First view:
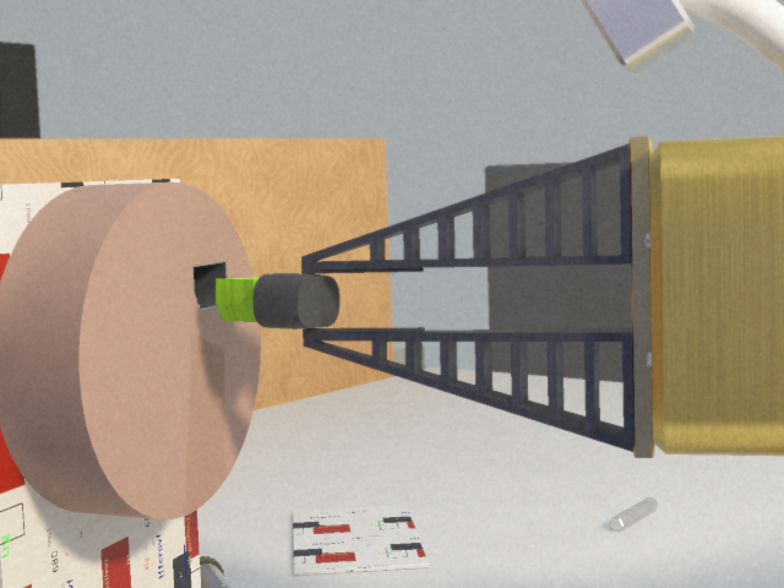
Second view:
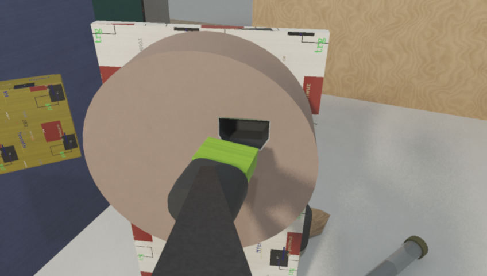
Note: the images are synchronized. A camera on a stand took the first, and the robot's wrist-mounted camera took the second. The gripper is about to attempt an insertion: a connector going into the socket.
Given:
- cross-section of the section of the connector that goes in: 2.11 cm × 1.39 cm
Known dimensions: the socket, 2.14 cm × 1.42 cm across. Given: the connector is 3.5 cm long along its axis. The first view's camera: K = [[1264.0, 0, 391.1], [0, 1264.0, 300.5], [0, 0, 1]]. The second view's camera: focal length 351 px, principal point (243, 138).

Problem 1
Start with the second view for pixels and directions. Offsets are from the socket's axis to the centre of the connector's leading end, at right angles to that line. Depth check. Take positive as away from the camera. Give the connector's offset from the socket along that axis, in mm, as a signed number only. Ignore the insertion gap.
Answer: +4.7
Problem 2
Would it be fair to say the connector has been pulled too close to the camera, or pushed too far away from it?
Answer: pushed
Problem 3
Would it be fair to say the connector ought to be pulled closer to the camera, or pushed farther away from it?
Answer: pulled
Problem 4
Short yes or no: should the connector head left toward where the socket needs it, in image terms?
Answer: No
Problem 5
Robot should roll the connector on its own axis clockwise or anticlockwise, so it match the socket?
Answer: anticlockwise
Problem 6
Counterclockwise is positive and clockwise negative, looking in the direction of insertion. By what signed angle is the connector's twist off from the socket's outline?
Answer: -4°
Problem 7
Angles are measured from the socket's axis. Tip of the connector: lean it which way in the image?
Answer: Left
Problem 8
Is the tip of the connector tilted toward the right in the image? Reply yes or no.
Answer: yes
